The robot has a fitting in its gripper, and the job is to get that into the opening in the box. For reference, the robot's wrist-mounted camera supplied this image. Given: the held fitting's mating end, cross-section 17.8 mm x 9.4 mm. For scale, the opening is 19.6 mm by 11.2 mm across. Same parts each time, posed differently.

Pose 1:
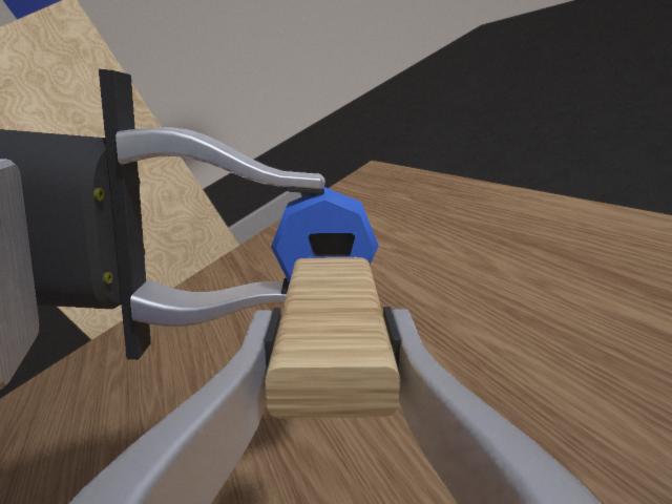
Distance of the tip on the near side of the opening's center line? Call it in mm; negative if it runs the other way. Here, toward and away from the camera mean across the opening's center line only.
0.0
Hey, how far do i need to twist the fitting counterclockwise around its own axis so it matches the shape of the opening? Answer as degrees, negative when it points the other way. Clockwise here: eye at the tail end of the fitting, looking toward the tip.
0
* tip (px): (331, 268)

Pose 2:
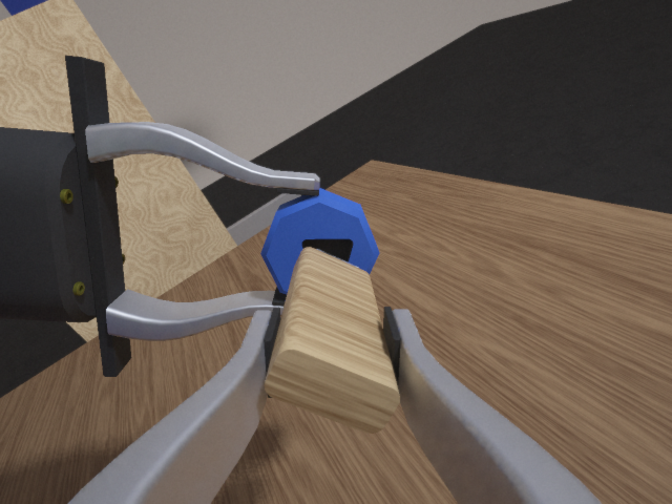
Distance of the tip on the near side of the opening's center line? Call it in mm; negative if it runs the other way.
-2.2
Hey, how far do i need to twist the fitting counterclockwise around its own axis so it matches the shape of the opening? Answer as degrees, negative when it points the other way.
26
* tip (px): (331, 268)

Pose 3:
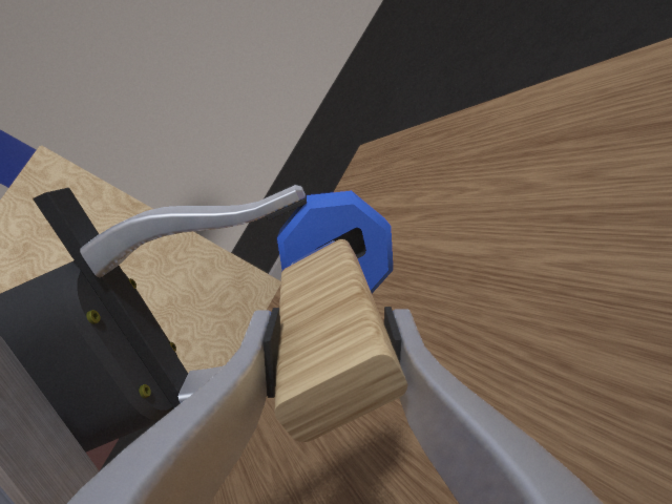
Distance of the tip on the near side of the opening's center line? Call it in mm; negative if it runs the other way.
-0.4
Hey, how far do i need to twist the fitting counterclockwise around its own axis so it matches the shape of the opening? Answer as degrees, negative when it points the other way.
0
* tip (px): (318, 261)

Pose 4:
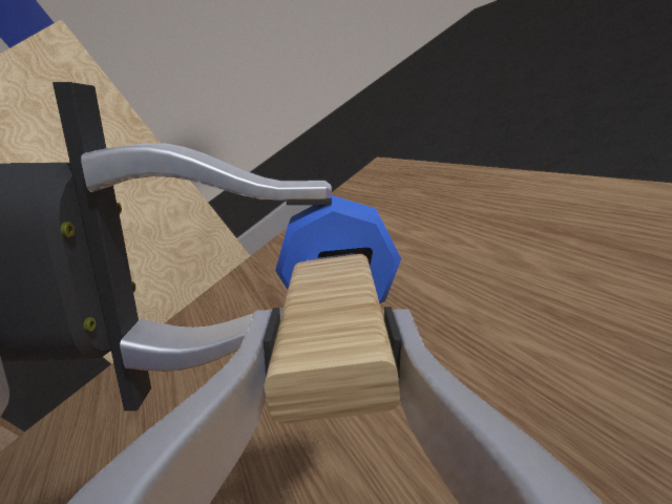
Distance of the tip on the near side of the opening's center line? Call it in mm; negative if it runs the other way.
-1.2
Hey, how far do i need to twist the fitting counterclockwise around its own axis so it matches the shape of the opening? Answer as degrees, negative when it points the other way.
-2
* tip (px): (331, 268)

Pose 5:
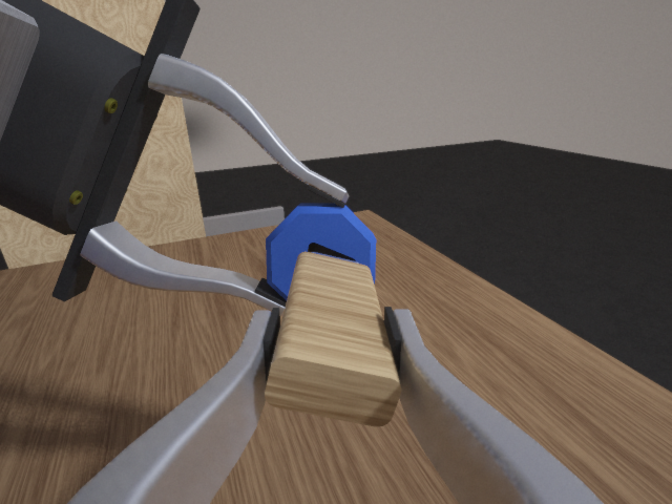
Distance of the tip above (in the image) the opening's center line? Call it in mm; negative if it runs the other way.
1.0
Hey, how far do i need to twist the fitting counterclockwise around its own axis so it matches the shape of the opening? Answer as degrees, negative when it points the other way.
-9
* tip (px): (332, 268)

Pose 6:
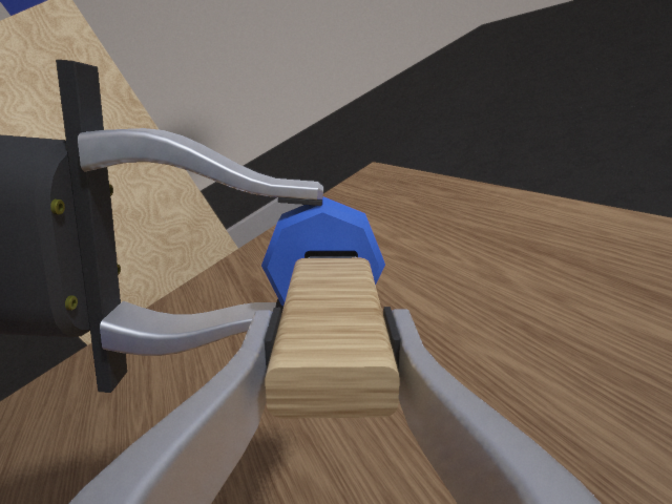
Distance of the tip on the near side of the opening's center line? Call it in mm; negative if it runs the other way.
-0.2
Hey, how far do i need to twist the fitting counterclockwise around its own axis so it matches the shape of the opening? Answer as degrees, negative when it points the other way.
0
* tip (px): (332, 268)

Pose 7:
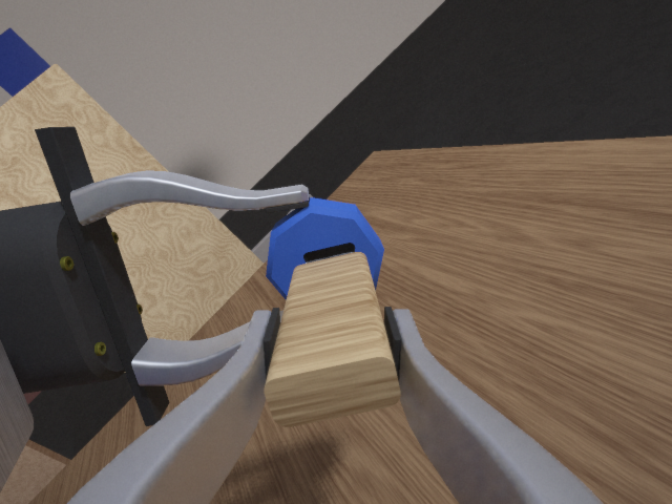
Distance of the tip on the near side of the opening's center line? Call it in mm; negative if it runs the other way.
-0.6
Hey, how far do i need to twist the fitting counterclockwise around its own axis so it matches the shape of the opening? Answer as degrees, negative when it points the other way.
0
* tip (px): (331, 268)

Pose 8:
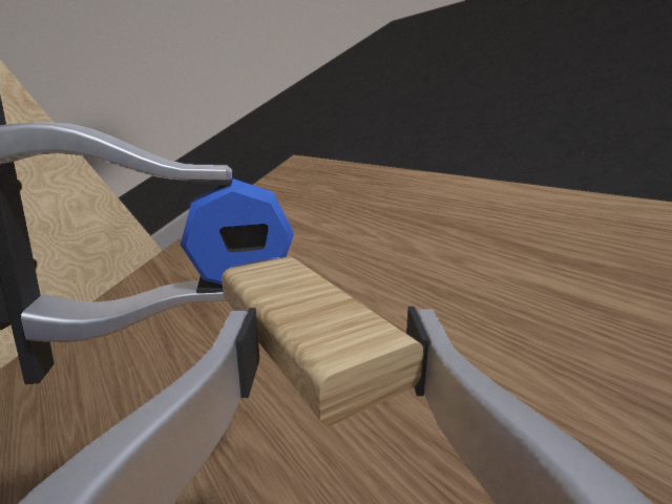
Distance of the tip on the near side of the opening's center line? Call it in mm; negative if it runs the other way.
-3.3
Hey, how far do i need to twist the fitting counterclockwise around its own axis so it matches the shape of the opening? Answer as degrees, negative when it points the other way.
2
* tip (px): (255, 273)
